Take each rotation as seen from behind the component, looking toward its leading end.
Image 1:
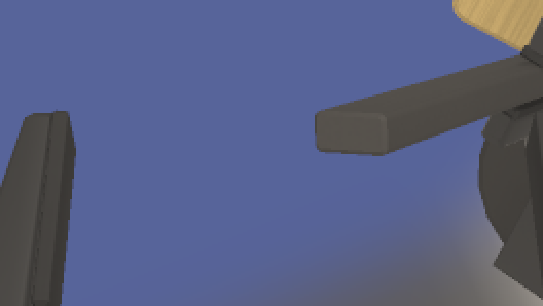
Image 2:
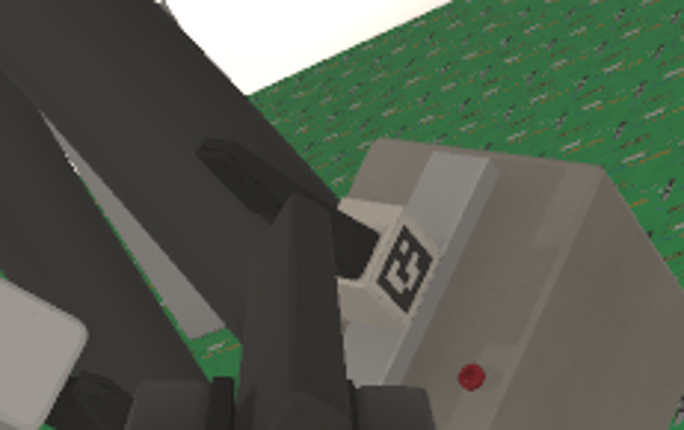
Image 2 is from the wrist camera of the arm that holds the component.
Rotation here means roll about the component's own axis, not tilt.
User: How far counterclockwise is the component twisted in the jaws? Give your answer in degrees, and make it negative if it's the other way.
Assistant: -29.4
